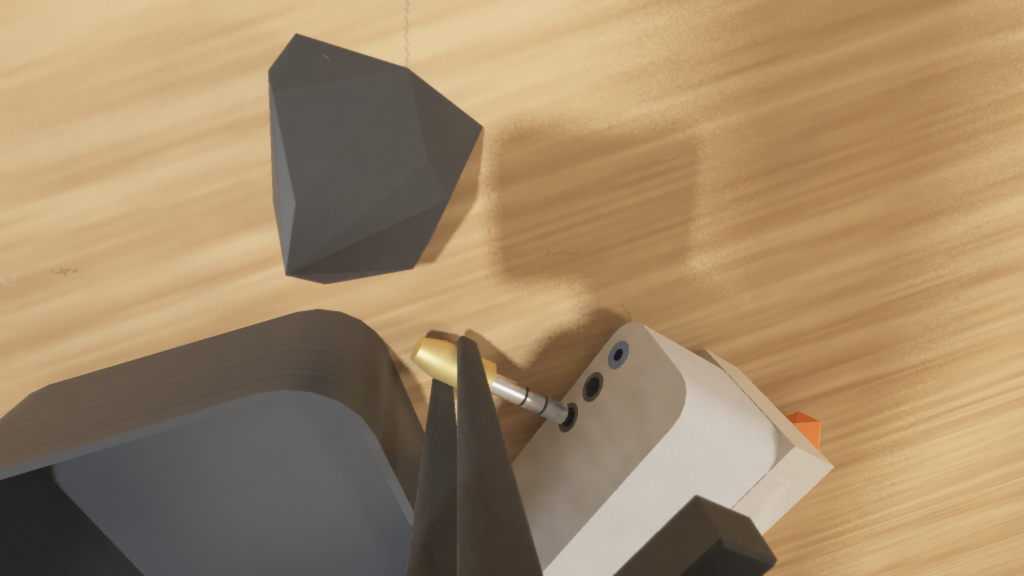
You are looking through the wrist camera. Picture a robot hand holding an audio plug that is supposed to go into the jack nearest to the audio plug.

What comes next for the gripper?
It's lined up and straight, so push it straight in.
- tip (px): (564, 415)
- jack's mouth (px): (568, 417)
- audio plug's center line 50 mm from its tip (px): (428, 353)
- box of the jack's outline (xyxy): [561, 407, 574, 427]
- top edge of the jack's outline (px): (572, 407)
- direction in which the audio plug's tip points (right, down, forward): [0.83, 0.44, 0.35]
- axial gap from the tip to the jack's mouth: 2 mm
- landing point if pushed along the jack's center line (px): (568, 416)
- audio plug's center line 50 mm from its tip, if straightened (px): (428, 353)
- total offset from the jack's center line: 0 mm
